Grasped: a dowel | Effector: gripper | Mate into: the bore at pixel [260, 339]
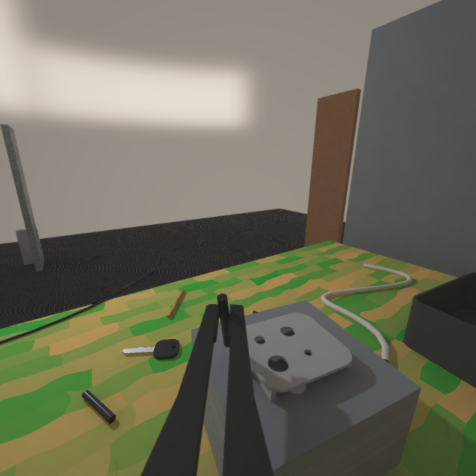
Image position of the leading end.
(228, 343)

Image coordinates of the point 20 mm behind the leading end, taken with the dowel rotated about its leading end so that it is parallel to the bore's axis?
(228, 315)

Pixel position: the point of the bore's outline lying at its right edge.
(265, 339)

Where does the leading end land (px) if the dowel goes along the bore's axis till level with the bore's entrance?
(228, 348)

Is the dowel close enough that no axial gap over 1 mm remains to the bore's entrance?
No

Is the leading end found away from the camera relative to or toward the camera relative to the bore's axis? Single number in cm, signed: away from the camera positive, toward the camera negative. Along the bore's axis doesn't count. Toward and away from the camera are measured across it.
-0.94

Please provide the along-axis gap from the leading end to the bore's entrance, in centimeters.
0.41

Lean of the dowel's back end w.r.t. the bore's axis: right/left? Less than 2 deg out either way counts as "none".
Left

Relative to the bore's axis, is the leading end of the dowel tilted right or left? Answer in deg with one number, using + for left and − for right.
-4

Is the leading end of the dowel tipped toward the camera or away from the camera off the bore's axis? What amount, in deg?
12 deg away

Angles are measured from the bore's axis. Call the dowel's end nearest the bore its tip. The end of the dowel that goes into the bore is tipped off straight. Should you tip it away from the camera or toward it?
toward

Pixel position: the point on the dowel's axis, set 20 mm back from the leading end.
(225, 319)

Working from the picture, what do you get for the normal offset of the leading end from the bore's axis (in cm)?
2.21
